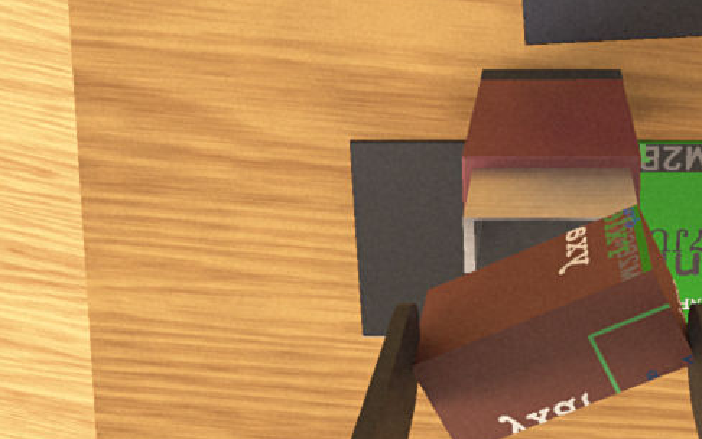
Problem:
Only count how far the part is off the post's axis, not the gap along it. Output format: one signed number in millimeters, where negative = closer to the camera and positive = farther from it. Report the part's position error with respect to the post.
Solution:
-2.5
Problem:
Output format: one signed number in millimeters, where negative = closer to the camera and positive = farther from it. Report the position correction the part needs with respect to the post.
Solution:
2.5
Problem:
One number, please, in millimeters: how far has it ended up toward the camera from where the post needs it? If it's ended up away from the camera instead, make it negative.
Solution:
+2.5 mm
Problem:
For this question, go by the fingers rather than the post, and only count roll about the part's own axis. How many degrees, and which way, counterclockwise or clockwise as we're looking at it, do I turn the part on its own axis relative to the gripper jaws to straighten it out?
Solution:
25 degrees clockwise
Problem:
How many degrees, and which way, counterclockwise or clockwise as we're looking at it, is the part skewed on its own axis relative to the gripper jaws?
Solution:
25 degrees counterclockwise
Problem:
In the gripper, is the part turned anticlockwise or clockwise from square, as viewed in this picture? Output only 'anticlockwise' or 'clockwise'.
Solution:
anticlockwise
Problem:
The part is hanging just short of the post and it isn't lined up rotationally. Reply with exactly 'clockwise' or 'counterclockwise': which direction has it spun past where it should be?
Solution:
counterclockwise
